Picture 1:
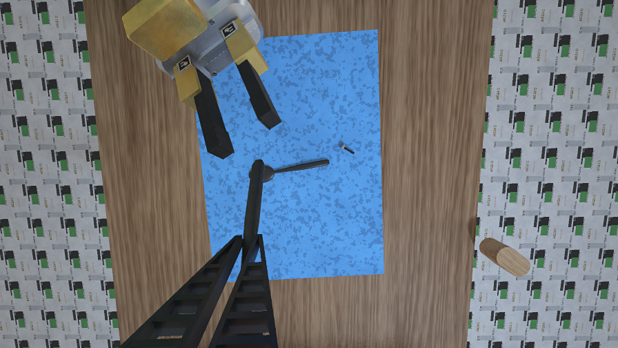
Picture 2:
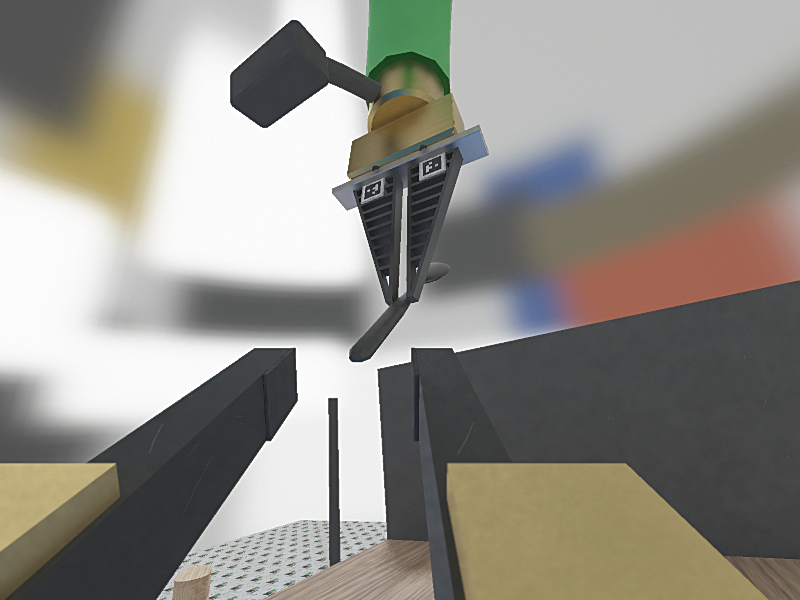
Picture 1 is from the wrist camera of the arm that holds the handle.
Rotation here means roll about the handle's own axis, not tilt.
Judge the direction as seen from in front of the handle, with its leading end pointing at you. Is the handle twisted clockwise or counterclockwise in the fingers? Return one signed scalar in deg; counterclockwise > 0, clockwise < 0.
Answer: -10
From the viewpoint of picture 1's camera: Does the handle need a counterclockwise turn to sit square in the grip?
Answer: No
